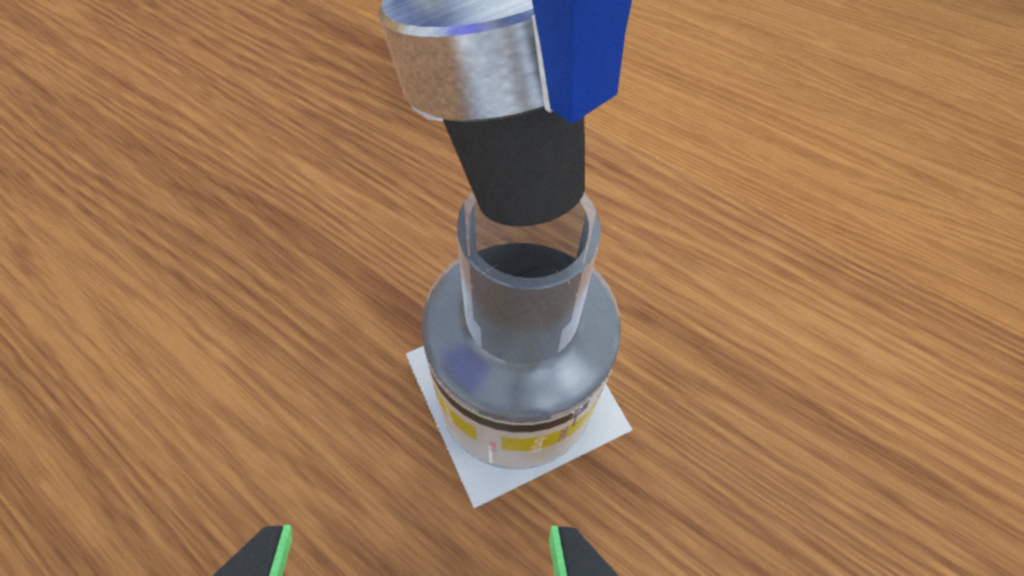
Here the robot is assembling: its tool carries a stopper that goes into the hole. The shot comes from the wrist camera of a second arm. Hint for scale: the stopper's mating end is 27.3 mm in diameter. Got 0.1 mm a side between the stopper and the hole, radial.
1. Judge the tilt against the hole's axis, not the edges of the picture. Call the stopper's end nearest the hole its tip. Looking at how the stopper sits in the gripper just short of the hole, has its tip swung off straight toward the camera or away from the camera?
Its tip has swung 18° toward the camera.

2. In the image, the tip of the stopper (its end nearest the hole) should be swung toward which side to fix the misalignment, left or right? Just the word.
left

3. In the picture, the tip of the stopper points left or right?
right

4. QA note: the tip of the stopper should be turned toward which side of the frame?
Left
